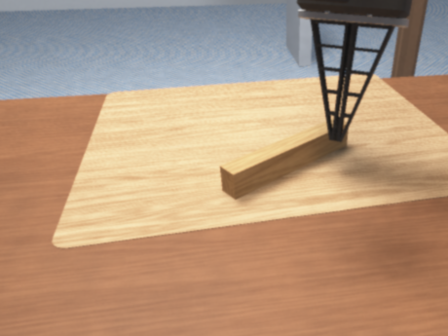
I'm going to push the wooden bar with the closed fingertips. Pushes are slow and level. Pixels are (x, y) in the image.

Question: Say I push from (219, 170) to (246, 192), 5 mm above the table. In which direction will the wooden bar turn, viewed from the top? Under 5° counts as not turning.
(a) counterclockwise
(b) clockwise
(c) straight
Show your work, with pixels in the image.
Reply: In the image, it goes mostly right.
The center of mass is at (290, 154). Projected to the push's height, it's at (290, 161).
The push's line passes below the center of mass.
Pushing right, below the center of mass, turns it counterclockwise.
Answer: a
